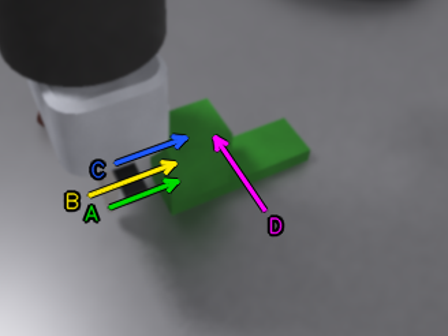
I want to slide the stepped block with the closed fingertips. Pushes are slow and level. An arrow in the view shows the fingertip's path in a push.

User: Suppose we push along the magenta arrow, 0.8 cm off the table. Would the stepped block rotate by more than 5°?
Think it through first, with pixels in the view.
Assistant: The push goes from (264, 209) to (215, 137).
In the view, it goes mostly up.
The center of mass is at (206, 156). Projected to the push's height, it's at (205, 171).
The push's line passes right of the center of mass.
Pushing up, right of the center of mass, turns it counterclockwise.
Answer: Yes.
